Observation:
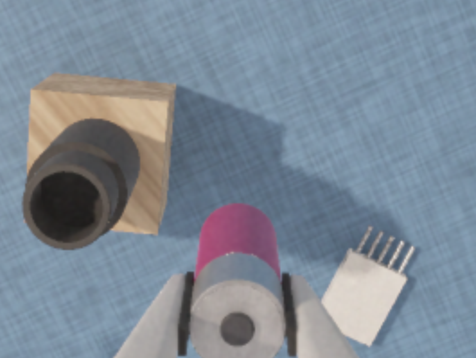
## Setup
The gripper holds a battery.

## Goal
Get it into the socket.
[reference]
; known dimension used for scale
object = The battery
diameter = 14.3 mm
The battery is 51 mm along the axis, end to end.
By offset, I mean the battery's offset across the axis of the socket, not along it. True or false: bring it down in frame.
True
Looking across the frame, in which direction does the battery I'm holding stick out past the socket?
To the right.
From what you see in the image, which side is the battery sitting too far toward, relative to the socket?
The right
